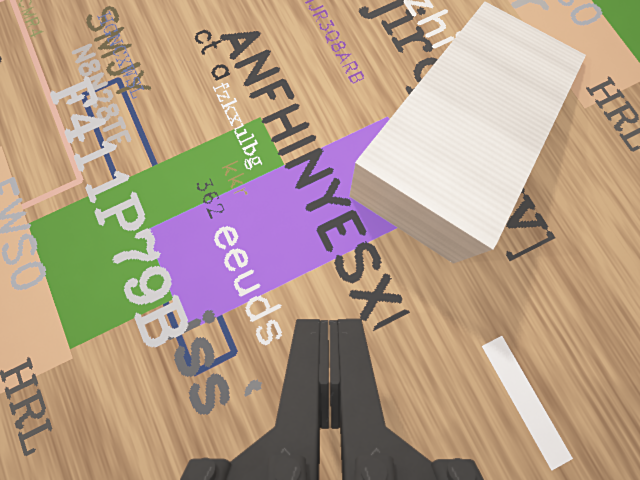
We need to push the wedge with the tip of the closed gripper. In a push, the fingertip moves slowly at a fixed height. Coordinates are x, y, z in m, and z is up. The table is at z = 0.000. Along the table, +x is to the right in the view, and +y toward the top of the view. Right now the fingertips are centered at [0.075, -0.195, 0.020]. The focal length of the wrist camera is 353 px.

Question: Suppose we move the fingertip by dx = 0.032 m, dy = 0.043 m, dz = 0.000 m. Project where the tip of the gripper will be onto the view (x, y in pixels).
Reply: [429, 204]

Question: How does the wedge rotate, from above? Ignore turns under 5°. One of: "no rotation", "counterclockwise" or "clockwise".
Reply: no rotation

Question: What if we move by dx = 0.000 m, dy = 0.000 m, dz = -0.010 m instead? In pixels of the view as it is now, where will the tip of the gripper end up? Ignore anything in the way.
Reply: [329, 338]

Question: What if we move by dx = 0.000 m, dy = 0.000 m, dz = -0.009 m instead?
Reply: [329, 339]

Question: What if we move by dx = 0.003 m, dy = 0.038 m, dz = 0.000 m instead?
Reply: [338, 219]

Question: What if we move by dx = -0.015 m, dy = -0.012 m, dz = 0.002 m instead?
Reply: [276, 386]
